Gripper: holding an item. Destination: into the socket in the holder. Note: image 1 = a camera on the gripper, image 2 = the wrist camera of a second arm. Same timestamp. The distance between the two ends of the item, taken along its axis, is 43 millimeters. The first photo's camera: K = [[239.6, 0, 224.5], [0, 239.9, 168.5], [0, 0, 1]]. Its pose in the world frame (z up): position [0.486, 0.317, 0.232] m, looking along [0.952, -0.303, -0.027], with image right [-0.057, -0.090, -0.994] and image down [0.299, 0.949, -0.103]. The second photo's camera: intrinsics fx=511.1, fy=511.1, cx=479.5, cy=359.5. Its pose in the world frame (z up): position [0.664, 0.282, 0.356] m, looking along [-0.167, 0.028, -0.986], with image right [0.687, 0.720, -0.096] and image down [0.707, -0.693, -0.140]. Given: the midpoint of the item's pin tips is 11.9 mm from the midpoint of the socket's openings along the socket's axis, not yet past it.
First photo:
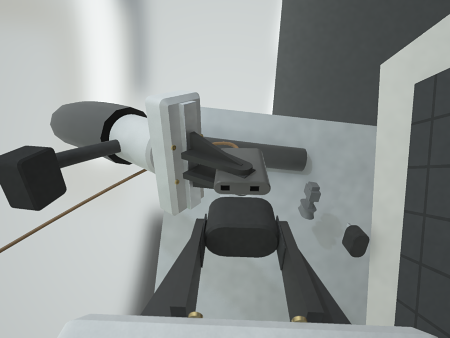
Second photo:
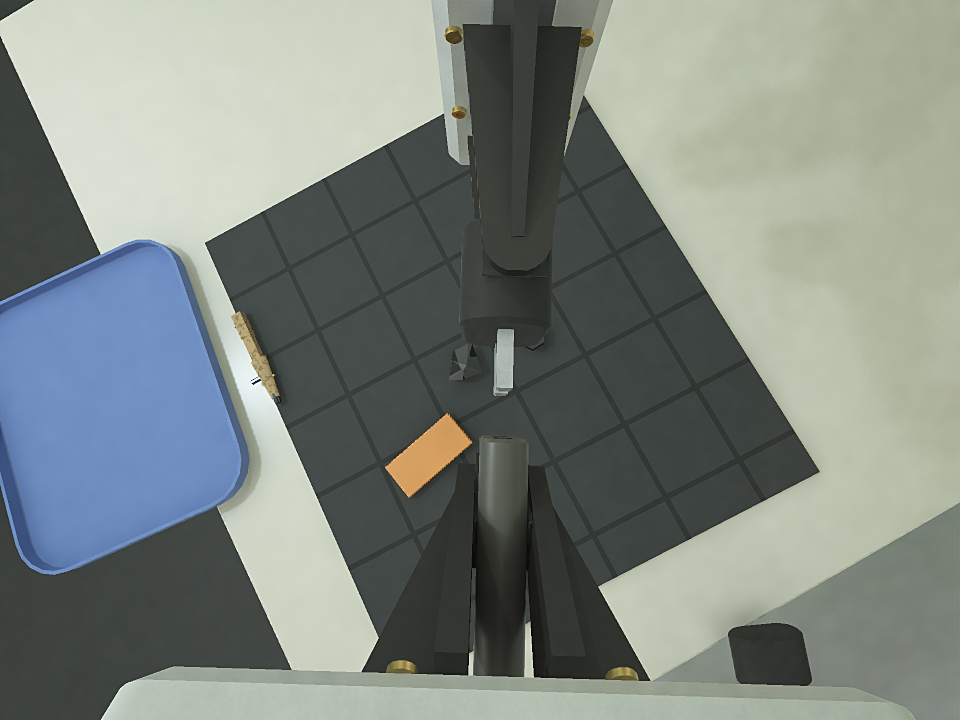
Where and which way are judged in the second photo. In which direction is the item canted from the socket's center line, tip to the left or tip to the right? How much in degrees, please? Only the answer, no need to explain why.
0°
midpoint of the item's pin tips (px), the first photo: (240, 197)
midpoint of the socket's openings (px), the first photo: (239, 188)
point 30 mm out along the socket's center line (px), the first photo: (240, 213)
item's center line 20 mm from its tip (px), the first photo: (240, 215)
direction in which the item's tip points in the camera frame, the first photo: [0.04, -0.46, 0.88]
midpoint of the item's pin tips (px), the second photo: (502, 393)
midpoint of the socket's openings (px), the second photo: (501, 437)
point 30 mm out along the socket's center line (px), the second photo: (503, 328)
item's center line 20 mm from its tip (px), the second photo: (503, 321)
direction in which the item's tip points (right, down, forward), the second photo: [-0.03, 0.99, -0.12]
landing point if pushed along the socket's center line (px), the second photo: (501, 437)
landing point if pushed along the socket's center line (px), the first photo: (239, 188)
